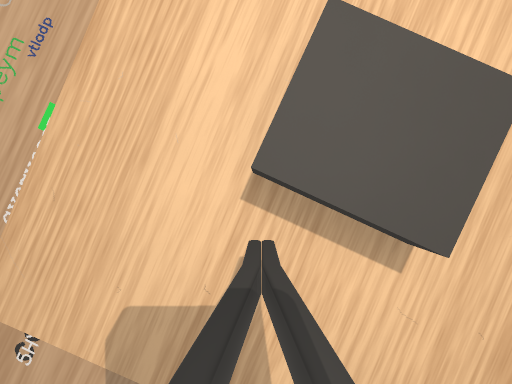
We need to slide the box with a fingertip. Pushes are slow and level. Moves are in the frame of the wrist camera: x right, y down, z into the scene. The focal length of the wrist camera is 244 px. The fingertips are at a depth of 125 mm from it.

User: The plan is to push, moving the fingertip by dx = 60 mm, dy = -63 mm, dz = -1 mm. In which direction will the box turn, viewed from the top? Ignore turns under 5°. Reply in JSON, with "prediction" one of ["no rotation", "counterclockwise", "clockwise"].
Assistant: {"prediction": "no rotation"}

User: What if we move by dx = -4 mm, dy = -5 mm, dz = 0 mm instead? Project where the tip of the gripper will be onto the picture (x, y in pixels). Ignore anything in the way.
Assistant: (252, 246)

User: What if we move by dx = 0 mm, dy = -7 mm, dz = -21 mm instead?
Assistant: (262, 253)

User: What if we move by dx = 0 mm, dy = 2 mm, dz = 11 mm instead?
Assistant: (260, 254)

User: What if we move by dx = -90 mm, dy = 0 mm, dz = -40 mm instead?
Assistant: (7, 285)
